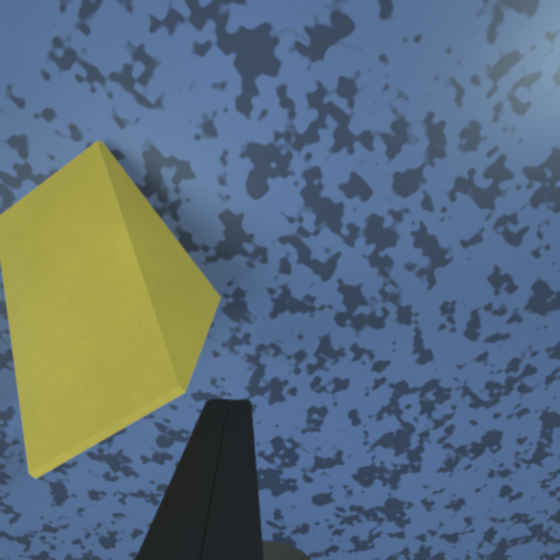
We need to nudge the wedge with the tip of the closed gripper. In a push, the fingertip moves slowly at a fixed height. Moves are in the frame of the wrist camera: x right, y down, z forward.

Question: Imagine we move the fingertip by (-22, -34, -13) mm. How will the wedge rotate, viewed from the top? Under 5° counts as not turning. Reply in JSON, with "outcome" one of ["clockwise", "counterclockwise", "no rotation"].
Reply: {"outcome": "counterclockwise"}

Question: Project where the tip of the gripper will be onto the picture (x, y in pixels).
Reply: (136, 292)

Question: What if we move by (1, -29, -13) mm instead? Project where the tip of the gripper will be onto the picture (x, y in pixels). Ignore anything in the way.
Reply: (224, 312)

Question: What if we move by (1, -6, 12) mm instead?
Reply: (236, 372)

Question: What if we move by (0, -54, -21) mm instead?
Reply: (214, 206)

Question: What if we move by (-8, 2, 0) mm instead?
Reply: (201, 408)

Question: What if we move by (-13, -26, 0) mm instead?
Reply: (187, 316)

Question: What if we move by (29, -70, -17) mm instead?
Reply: (336, 147)
